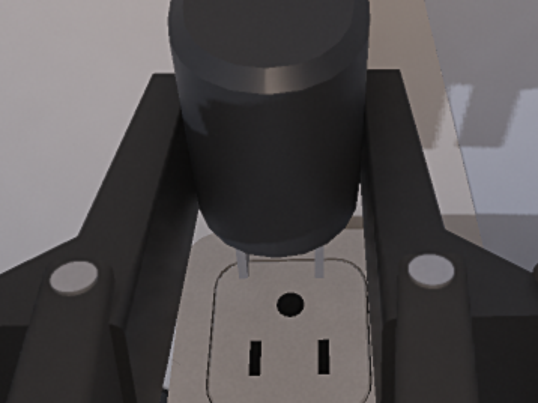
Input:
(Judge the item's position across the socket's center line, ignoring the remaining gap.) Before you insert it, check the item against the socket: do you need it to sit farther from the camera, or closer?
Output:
Closer
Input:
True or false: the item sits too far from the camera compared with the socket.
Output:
True
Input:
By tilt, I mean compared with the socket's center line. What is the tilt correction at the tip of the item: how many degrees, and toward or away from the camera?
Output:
3° toward the camera
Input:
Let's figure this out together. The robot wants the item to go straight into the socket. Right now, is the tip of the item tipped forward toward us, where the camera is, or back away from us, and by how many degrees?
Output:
Back away from us, 3 degrees.
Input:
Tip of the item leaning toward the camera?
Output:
No
